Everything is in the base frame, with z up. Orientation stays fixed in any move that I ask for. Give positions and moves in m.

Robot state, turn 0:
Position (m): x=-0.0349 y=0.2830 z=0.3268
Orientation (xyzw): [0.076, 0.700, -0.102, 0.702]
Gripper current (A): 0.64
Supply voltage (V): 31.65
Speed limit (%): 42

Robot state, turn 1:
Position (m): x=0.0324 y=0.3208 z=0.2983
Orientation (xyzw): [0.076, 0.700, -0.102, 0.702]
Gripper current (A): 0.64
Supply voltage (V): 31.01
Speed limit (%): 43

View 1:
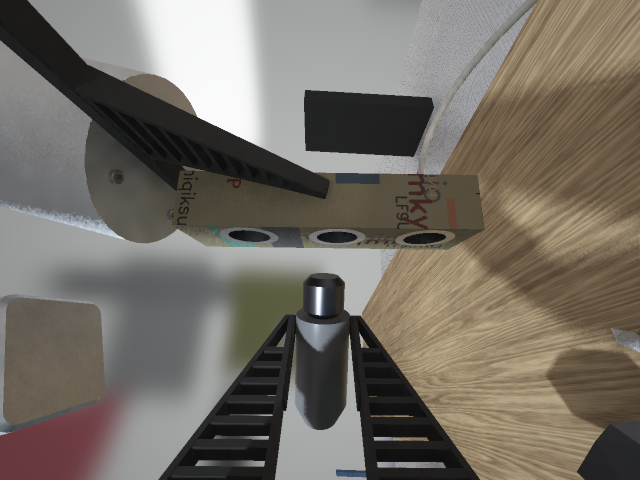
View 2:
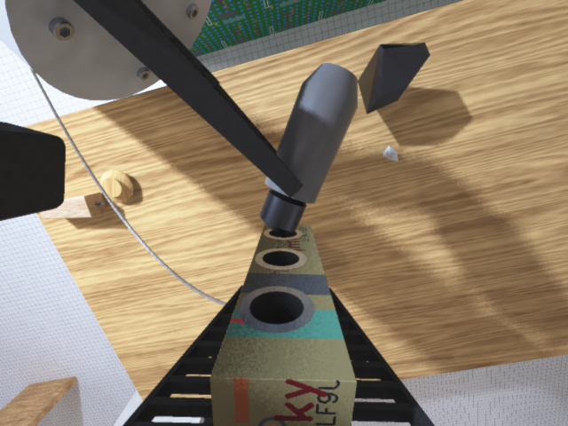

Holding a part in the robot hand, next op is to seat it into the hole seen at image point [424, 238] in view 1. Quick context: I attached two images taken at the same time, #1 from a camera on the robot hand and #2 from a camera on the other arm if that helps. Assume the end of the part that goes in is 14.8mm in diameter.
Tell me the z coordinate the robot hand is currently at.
0.2983

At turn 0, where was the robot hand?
x=-0.0349 y=0.2830 z=0.3268
